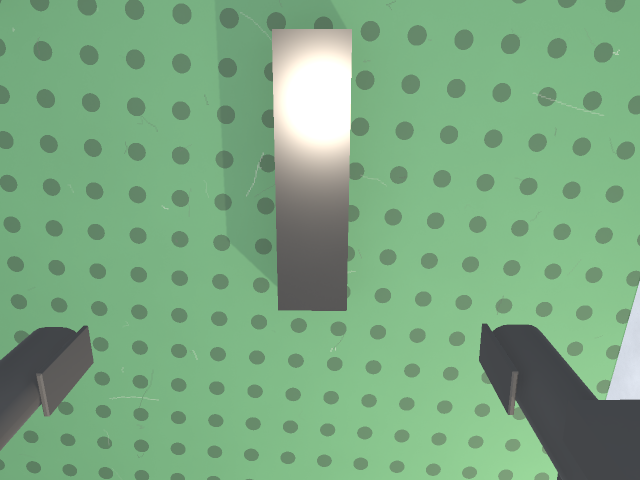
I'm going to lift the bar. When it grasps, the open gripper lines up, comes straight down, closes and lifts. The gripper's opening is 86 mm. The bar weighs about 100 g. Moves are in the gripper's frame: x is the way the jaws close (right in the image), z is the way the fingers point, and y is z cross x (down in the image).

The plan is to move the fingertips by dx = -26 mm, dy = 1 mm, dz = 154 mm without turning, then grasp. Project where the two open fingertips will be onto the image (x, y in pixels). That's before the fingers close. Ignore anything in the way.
(170, 199) and (341, 197)

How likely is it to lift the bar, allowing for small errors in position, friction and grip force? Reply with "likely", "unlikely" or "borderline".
unlikely
